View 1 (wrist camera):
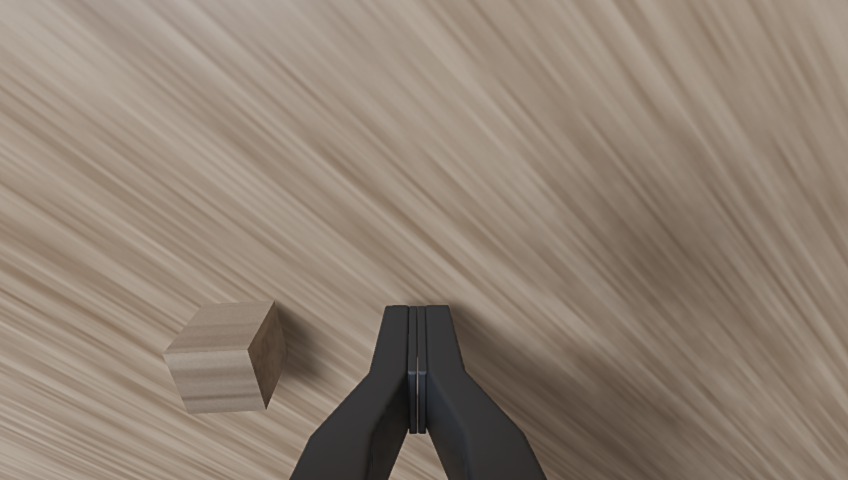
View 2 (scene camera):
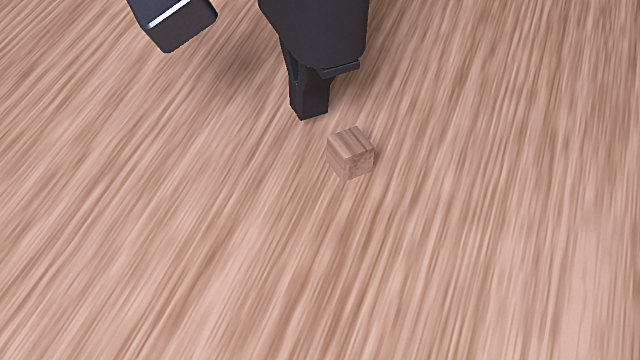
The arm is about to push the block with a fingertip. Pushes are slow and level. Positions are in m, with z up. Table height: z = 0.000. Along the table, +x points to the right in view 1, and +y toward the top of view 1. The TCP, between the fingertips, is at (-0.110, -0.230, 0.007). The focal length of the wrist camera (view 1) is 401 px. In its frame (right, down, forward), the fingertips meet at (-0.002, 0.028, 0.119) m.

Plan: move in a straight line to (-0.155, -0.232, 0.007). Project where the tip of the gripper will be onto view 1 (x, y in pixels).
(264, 342)

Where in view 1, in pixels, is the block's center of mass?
(233, 354)

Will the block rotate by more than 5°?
No
